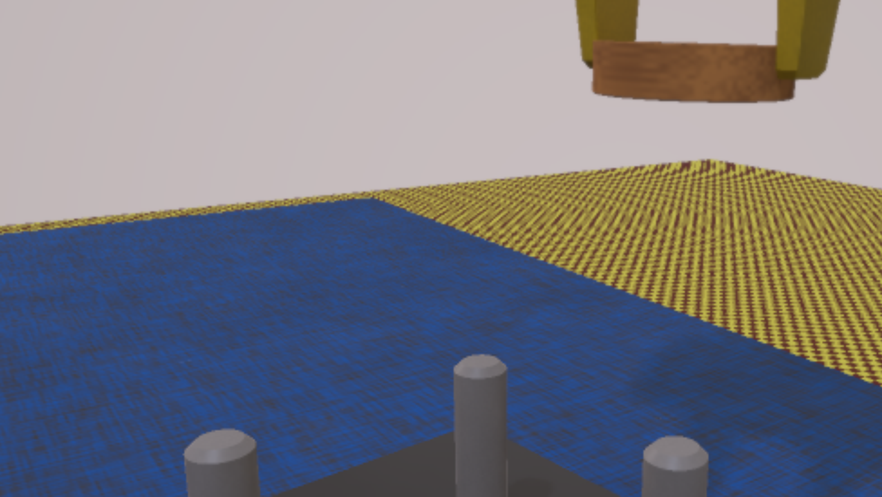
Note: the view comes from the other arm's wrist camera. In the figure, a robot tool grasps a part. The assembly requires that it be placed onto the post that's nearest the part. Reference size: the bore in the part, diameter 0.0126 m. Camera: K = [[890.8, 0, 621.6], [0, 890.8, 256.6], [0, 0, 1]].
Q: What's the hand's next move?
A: It's lined up and straight, so guide it straight on.
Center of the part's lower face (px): (692, 94)
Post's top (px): (676, 446)
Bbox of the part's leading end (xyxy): [592, 88, 793, 102]
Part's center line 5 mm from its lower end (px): (693, 64)
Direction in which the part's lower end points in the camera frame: [-0.02, 0.97, 0.24]
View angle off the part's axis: 86 deg
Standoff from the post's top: 64.1 mm
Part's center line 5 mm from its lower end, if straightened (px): (693, 64)
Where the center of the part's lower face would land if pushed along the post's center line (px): (676, 445)
